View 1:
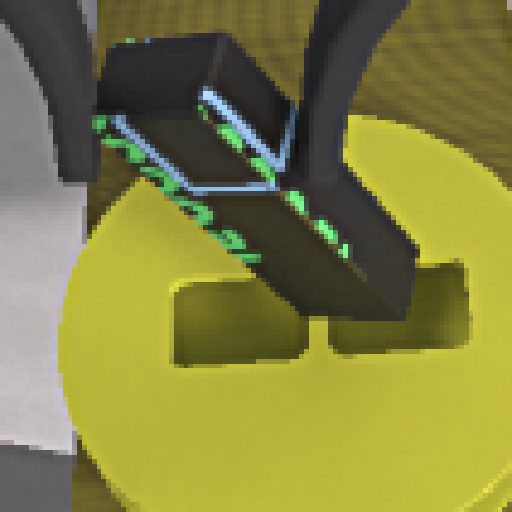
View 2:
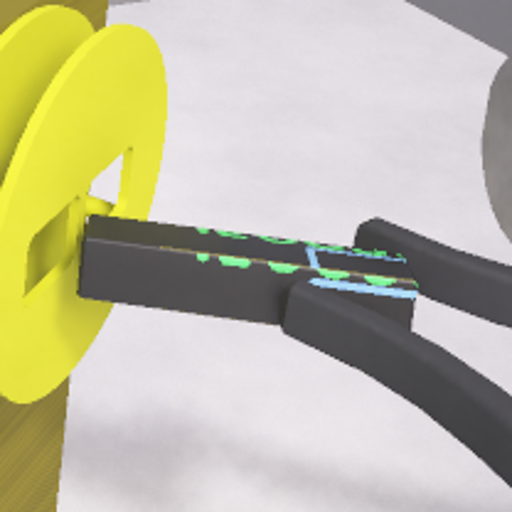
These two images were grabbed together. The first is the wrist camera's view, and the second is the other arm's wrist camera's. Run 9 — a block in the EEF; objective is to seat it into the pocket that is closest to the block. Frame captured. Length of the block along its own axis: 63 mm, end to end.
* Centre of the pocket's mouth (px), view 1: [397, 305]
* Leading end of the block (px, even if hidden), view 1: [362, 284]
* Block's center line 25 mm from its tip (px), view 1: [290, 212]
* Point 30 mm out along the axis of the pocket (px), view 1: [388, 204]
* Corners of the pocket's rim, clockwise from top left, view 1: [325, 265], [463, 255], [473, 346], [329, 357]
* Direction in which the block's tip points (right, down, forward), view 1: [0.50, 0.34, 0.79]
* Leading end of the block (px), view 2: [82, 254]
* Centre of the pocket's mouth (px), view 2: [52, 251]
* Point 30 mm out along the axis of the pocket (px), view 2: [192, 302]
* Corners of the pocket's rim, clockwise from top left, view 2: [28, 240], [81, 191], [74, 261], [22, 313]
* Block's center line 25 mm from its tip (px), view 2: [208, 271]
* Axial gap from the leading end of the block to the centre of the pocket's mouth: 4.3 mm
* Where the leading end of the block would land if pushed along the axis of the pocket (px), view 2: [63, 247]
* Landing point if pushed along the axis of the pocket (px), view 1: [364, 297]

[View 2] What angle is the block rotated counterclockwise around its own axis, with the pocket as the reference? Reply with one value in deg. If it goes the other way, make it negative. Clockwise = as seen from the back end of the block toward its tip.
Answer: -16

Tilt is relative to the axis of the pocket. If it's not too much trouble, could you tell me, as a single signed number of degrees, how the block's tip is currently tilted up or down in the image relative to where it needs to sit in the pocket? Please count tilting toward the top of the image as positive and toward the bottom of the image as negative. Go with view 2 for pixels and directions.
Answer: -13°

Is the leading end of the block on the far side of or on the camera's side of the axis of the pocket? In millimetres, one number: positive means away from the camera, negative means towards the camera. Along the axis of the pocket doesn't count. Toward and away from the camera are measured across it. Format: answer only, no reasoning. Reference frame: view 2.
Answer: +5.4

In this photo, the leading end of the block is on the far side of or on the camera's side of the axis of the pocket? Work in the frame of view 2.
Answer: Far side

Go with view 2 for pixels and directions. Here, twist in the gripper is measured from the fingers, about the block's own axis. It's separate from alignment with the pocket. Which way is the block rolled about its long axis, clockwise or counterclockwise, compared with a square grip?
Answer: Clockwise

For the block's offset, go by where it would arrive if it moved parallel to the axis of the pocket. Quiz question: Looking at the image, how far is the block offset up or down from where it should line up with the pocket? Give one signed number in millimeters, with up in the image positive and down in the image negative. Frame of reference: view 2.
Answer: +1.5 mm

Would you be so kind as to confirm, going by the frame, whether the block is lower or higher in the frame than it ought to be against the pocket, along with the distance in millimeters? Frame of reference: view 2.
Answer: Higher, 1.5 mm

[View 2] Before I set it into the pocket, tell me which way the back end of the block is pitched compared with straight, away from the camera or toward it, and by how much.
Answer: Away from the camera by 17°

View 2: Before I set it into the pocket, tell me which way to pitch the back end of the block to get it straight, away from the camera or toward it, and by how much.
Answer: Toward the camera by 17°
